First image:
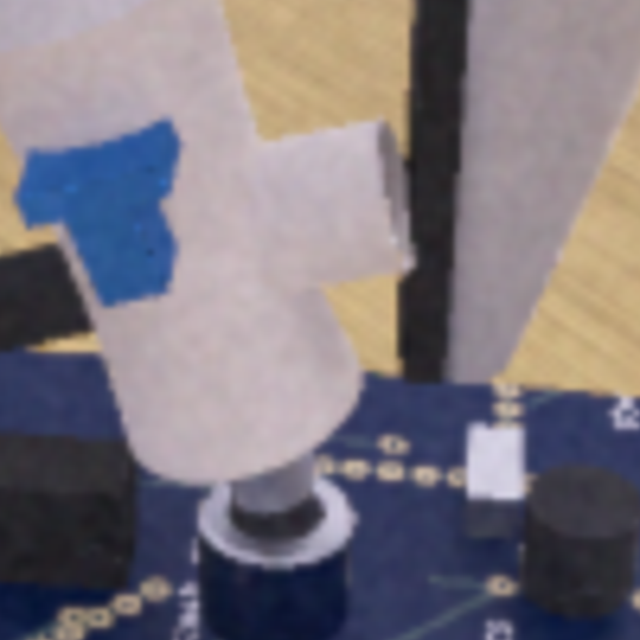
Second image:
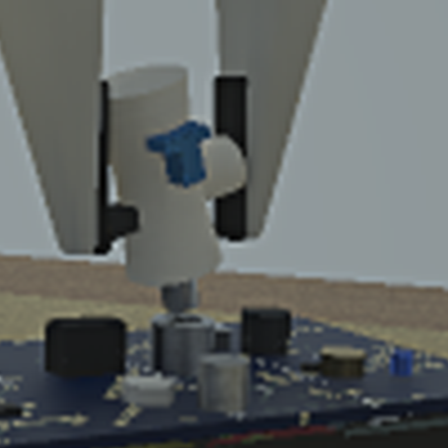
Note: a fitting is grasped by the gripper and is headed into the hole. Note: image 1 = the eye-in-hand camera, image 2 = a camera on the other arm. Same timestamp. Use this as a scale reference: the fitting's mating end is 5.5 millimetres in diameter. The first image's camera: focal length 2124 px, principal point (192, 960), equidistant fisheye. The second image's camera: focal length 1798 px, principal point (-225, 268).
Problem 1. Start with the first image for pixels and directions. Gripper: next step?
Tilt the fitting's tail end 18° right, pivoting on its tip. Then guide it straight in.
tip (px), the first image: (276, 484)
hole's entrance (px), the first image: (276, 510)
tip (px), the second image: (182, 306)
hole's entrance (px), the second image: (182, 318)
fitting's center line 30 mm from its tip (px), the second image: (145, 119)
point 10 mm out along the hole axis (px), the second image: (185, 253)
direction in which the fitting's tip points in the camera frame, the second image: [0.25, 0.91, 0.32]
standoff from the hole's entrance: 0.0018 m
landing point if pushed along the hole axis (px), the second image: (181, 318)
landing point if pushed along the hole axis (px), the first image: (276, 508)
